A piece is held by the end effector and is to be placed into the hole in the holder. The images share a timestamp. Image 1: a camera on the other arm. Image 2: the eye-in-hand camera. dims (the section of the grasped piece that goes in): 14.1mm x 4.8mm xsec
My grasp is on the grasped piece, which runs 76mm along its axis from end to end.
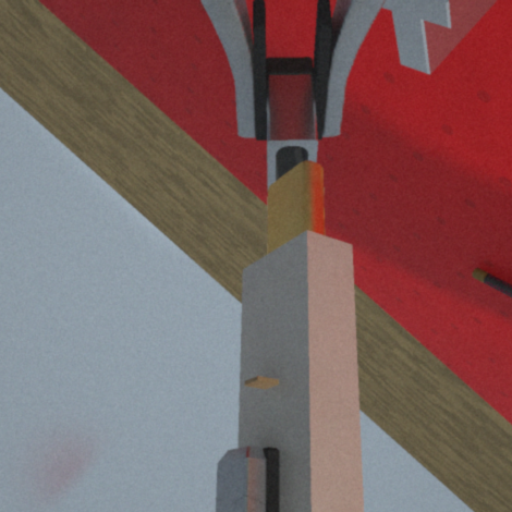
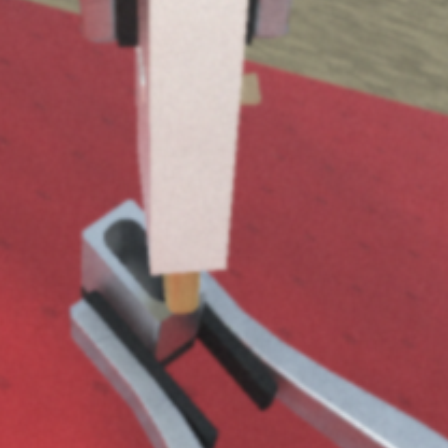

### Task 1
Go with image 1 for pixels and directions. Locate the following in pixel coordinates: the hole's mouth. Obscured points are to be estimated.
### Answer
(291, 171)
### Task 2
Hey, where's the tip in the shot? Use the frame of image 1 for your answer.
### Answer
(294, 177)
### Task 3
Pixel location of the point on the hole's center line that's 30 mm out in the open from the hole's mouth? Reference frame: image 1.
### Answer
(296, 298)
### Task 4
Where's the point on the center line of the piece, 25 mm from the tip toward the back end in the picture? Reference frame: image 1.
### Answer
(295, 298)
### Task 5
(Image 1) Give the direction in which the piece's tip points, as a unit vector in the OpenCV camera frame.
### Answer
[0.00, -0.91, 0.41]
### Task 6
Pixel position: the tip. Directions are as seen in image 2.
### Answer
(178, 274)
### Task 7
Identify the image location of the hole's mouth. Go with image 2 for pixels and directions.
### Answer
(144, 259)
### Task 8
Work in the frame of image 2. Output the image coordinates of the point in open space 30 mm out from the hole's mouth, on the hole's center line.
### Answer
(156, 161)
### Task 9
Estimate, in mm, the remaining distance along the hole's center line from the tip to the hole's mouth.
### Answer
7.7 mm
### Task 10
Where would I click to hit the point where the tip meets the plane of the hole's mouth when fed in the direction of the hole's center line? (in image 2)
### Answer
(175, 295)
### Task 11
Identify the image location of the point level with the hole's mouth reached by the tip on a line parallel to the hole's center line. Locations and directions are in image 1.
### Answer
(293, 147)
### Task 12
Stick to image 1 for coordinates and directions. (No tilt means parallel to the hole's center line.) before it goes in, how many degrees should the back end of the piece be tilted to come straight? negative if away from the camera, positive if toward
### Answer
+7°
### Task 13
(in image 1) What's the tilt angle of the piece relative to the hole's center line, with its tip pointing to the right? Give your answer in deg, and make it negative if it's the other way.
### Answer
2
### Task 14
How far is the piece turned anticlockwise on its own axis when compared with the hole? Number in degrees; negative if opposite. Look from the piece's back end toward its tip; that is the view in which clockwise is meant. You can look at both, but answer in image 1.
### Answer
-34
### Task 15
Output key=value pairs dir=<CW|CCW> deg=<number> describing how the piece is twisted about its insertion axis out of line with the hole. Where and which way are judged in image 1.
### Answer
dir=CW deg=34
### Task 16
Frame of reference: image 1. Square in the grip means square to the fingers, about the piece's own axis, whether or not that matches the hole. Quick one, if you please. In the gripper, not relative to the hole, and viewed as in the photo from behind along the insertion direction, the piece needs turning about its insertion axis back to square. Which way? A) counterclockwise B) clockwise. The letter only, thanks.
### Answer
B
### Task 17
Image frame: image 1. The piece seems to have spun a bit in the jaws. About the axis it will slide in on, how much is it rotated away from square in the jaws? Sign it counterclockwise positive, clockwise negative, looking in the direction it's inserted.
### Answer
4°
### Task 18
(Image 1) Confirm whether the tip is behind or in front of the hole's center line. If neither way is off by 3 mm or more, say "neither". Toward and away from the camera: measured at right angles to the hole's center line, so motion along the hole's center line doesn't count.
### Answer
in front
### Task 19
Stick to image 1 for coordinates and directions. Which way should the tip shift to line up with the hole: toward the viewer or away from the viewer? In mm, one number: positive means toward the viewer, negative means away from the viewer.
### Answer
-7.5
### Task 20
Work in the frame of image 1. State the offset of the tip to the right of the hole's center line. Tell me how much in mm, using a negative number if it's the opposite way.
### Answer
0.6
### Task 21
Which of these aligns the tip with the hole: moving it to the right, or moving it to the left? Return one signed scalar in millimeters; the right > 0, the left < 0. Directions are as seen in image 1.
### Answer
-0.6
